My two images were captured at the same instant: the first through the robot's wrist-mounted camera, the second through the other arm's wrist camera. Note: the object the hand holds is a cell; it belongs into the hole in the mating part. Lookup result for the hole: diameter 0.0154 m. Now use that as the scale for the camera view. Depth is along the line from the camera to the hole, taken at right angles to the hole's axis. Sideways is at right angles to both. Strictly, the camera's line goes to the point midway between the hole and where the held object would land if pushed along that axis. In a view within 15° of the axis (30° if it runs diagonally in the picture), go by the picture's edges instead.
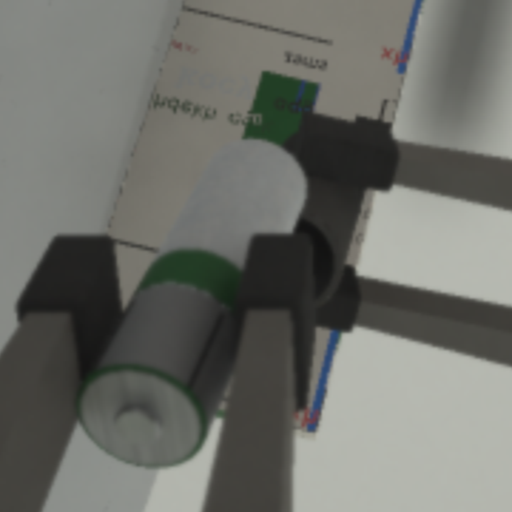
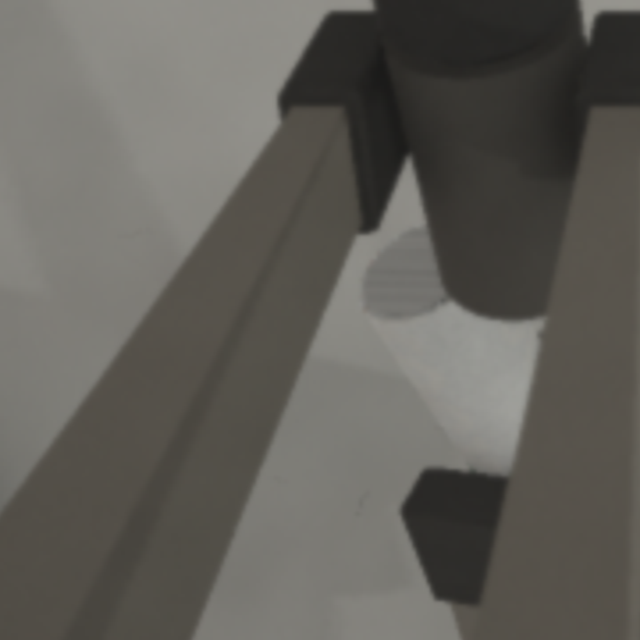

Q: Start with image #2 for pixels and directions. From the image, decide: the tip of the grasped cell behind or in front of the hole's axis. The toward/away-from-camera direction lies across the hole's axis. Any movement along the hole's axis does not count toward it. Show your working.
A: Image #2: leading end at (419,267), hole at (528,257)
Image #1: leading end at (257,182), hole at (283,262)
Let g be the gap along the axis, d the offset away from image #2's camera, and s the offset to the right in image #2
s ≈ -11.1 mm
In image #2 it looks -1.5 mm out along the axis: 0.72 g - 0.69 d - 0.03 s = -1.5
In image #1 it looks -7.7 mm across the axis (right is positive): -0.99 d - 0.17 s = -7.7
Solving: g = 6.7 mm, d = 9.7 mm
So: Behind

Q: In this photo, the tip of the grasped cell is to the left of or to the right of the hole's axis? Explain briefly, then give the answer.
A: Leading end at (419,267), hole at (528,257)
Gap along the axis ≈ 6.8 mm
Pushed straight in, it lands at (407,221)
Its miss has a component of 110.0 px to the left
Scale that way ≈ 9.93 px/mm
Offset = 110.0 / 9.93 = 11.1 mm
So: Left

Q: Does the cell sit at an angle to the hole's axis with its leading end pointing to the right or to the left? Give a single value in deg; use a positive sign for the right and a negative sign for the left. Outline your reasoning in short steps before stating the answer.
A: Leading end at (419,267)
20 mm back along its center line: (490,381)
If it were straight, that would be at (450,390)
The difference has a component of 41.4 px to the right
At about 8.93 px/mm, that's 41.4 / 8.93 = 4.6 mm
Its back end leans asin(4.6 / 20) = 13° that way, so its leading end points to the left
So: -13
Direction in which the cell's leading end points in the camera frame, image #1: [0.13, -0.51, 0.85]
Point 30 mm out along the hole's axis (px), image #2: (564,446)
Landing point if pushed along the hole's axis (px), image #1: (265,168)

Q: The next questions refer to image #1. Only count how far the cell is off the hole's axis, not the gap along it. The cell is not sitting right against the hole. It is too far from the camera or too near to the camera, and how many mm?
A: Too near to the camera, by 12.1 mm.

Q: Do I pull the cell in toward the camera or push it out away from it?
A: Push it out away from the camera, 12.1 mm.

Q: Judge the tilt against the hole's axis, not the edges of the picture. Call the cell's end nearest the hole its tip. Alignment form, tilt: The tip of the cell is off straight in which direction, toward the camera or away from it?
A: The tip is off straight by 14° toward the camera.

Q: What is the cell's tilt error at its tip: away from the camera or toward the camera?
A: The tip is off by 14° toward the camera.
